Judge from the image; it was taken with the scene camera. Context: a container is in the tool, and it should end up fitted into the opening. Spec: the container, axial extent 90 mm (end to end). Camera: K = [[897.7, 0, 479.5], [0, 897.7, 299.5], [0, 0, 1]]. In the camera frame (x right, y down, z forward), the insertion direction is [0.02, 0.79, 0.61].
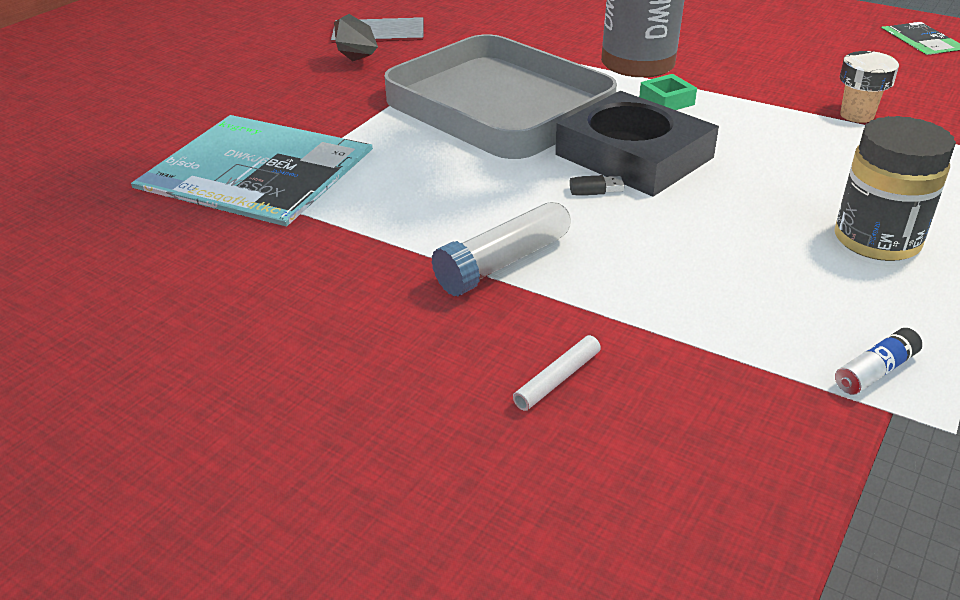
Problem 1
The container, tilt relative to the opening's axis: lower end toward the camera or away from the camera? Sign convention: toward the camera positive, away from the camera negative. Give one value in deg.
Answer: 0

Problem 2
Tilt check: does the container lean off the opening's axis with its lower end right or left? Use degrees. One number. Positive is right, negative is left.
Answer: -1
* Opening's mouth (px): [630, 120]
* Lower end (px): [637, 63]
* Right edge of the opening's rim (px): [670, 123]
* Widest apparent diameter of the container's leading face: 68 px
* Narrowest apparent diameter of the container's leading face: 27 px
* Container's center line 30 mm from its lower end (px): [643, 18]
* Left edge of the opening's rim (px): [590, 118]
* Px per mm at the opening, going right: 1.5
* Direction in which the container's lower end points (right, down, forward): [0.00, 0.79, 0.61]
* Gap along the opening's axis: 40.5 mm
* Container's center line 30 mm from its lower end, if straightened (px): [642, 18]
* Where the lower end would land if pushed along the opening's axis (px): [632, 120]
